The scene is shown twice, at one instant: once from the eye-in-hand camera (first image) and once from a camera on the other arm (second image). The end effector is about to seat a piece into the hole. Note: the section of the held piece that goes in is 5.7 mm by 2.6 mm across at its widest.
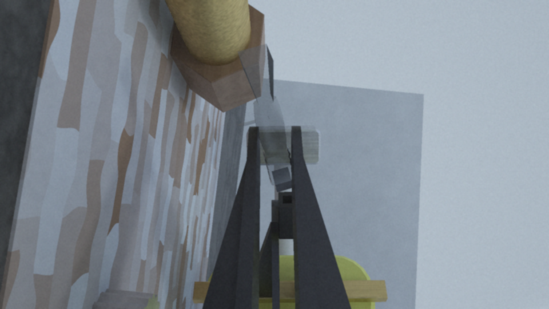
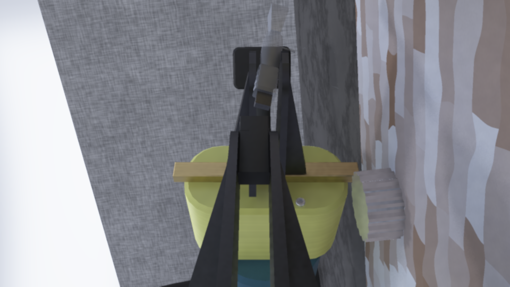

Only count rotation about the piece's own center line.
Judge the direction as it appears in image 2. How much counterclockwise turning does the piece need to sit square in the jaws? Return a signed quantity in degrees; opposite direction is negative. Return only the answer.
+14
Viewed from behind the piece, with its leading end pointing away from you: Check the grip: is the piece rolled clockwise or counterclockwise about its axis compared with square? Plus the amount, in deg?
counterclockwise, 14 deg
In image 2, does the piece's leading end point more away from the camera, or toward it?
toward
